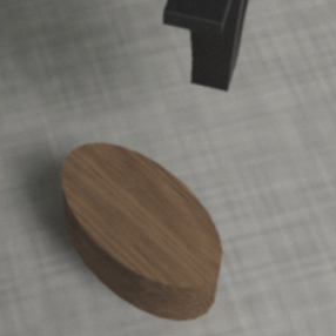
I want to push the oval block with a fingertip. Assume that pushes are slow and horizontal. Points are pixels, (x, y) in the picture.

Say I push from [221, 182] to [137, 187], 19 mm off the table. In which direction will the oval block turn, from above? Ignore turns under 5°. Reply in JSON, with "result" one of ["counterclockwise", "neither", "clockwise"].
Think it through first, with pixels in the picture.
In the picture, it goes mostly left.
The center of mass is at [139, 231]. Projected to the push's height, it's at [139, 225].
The push's line passes above the center of mass.
Pushing left, above the center of mass, turns it counterclockwise.
Answer: {"result": "counterclockwise"}
